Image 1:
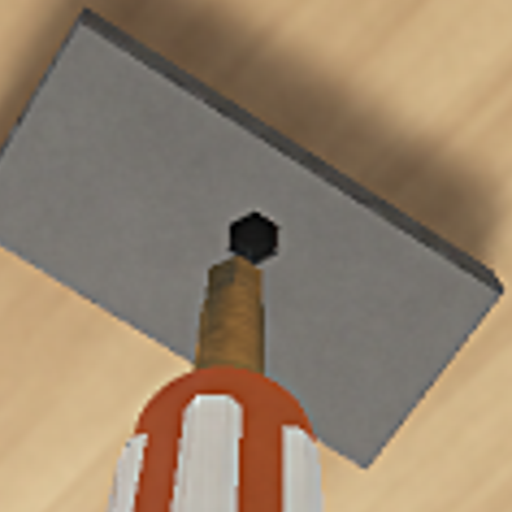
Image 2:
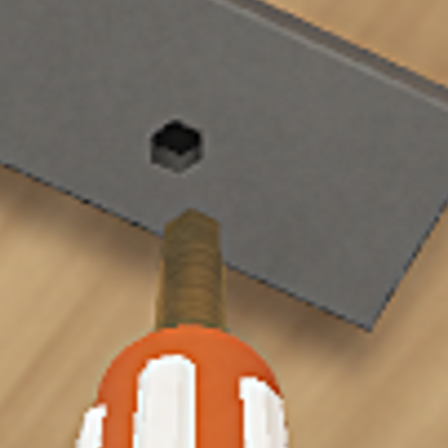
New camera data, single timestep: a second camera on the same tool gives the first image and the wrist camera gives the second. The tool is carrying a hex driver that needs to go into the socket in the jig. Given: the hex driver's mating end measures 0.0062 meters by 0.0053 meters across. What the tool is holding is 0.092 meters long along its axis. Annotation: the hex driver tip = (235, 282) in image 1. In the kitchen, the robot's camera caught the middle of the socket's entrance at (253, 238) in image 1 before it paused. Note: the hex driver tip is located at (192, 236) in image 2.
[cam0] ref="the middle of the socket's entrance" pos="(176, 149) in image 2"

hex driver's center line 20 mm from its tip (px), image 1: (230, 353)
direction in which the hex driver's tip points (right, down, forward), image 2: [0.10, -0.41, 0.91]
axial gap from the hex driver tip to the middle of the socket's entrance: 24.1 mm
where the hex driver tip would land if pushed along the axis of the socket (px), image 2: (198, 160)
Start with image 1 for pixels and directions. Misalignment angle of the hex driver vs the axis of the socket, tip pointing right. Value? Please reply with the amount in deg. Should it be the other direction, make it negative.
1
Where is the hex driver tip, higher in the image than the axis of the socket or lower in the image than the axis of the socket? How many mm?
1.6 mm higher
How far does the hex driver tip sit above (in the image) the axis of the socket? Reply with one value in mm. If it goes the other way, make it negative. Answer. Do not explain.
1.6
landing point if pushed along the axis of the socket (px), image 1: (234, 225)
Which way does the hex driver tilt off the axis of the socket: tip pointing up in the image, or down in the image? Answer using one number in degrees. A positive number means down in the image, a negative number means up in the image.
-2
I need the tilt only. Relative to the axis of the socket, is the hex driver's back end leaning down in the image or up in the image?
down
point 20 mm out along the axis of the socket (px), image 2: (169, 209)
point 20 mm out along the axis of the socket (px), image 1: (256, 286)
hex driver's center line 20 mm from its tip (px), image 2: (191, 310)
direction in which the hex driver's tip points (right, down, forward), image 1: [0.10, -0.41, 0.91]
